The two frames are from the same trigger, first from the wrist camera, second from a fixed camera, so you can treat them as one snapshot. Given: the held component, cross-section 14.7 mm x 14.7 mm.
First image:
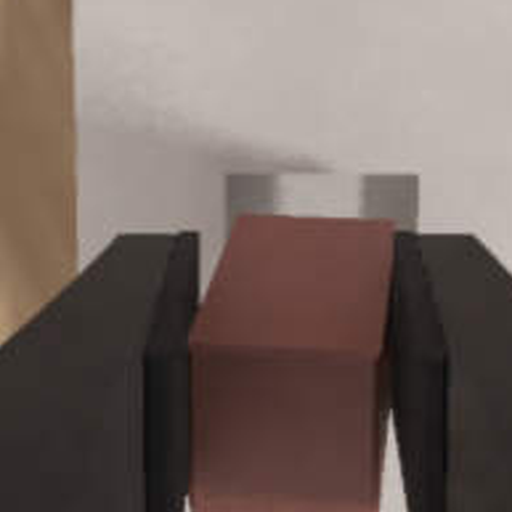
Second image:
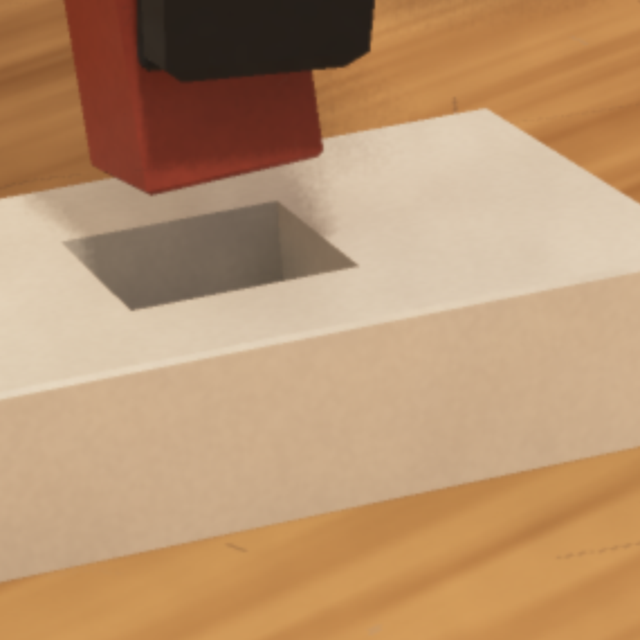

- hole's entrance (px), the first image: (320, 266)
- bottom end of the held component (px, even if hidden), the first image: (317, 288)
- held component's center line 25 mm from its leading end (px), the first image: (285, 427)
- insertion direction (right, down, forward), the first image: [-0.03, -0.21, 0.98]
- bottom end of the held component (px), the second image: (206, 163)
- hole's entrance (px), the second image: (206, 253)
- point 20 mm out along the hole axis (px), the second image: (186, 9)
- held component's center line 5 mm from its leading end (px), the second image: (196, 101)
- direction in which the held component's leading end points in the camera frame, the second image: [0.17, 0.93, 0.32]
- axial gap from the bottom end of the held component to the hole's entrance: 7.3 mm
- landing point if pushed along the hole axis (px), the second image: (213, 250)
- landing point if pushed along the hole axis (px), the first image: (315, 259)
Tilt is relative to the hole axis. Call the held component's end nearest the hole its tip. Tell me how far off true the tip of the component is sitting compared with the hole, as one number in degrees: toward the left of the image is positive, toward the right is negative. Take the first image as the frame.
-7°
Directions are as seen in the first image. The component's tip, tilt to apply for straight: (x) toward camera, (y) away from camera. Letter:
y
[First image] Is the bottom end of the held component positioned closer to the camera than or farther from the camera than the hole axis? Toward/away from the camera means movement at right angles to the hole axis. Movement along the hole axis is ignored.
closer
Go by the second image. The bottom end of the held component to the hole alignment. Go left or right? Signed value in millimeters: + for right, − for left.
-0.5
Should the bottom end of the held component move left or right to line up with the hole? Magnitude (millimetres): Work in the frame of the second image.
left, 0.5 mm
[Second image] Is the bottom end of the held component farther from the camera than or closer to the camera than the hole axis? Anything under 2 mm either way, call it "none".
none
